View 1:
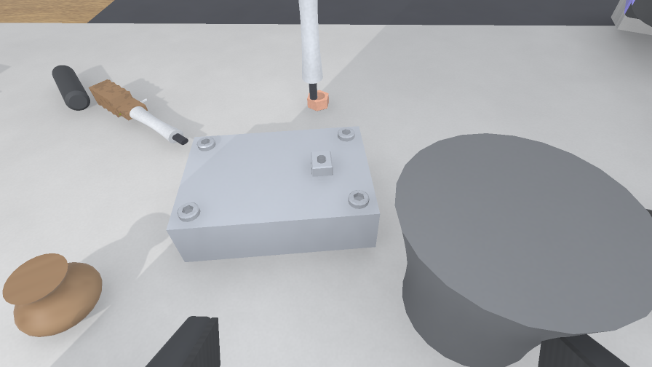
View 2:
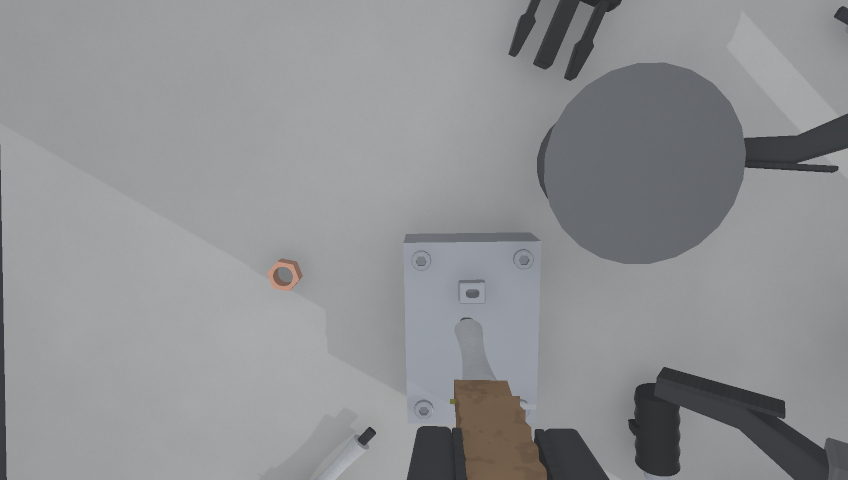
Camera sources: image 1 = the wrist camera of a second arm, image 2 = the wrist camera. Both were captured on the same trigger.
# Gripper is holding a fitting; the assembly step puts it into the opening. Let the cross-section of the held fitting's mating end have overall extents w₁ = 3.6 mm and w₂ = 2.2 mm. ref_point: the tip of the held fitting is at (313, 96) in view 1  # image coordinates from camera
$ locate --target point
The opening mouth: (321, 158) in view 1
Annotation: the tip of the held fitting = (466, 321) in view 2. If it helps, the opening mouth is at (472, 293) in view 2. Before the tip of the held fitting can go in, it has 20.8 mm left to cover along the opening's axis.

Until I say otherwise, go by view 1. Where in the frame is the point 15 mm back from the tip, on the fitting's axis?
(310, 45)
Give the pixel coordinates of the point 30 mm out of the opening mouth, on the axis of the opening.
(317, 72)
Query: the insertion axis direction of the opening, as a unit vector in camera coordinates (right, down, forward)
[0.02, 0.70, 0.71]
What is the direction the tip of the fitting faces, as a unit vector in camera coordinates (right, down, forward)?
[0.02, 0.70, 0.71]
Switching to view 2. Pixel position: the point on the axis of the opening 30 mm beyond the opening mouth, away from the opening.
(482, 329)
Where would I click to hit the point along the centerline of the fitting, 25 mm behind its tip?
(475, 361)
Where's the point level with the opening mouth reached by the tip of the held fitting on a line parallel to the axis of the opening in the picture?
(461, 298)
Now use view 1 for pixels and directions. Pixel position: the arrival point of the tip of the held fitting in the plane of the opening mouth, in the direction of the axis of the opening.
(316, 152)
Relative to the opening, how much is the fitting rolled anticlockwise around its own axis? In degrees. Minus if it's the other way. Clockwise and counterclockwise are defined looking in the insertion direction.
-1
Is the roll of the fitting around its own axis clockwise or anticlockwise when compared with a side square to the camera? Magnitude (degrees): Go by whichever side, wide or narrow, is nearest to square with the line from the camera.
Can't tell exactly from this view: probably between 10 degrees clockwise and 21 degrees anticlockwise. A closer look or another angle would help.
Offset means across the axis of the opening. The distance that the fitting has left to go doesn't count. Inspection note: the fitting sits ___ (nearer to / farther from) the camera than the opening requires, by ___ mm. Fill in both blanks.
Farther from, 3.2 mm
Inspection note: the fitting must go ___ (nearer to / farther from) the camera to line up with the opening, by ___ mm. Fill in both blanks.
Nearer to, 3.2 mm
